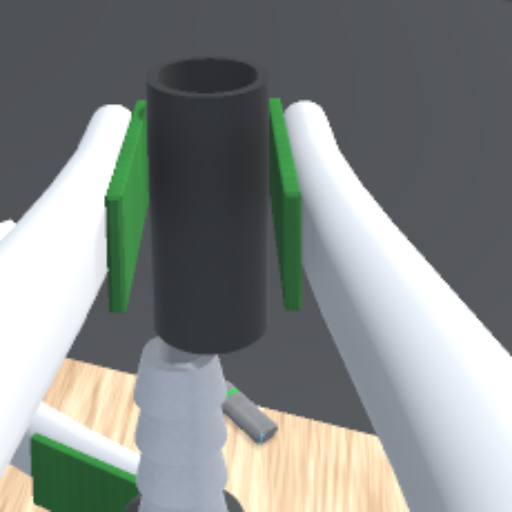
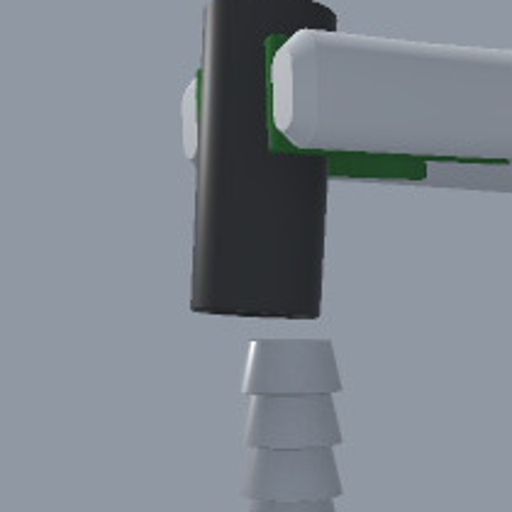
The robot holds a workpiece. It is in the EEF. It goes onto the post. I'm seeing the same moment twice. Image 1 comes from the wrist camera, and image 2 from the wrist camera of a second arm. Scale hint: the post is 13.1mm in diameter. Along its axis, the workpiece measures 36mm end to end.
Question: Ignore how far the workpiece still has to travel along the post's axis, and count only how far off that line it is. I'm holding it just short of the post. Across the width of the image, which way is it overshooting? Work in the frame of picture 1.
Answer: To the right.
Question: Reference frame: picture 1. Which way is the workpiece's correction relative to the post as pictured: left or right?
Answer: Left
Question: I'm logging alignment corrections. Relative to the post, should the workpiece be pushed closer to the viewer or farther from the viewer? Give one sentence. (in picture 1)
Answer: It should be pushed closer to the viewer.
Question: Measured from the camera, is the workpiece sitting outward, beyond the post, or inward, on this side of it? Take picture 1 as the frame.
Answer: Outward
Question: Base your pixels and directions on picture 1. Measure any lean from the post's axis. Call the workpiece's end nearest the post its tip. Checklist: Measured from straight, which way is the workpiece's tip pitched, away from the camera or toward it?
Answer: The tip is pitched 4° away from the camera.
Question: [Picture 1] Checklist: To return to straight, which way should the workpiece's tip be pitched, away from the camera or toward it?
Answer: The tip should be pitched 4° toward the camera.
